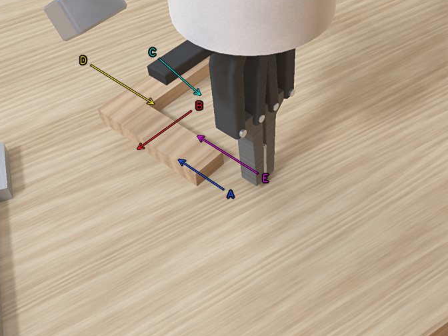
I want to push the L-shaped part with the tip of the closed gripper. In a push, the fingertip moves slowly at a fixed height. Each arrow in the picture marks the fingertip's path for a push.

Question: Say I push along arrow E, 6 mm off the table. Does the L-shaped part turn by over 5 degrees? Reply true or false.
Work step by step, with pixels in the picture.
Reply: The push goes from (257, 173) to (198, 136).
In the picture, it goes mostly left.
The center of mass is at (163, 112).
The push's line passes through the center of mass.
Pushing left, through the center of mass, slides it with almost no turn.
Answer: false
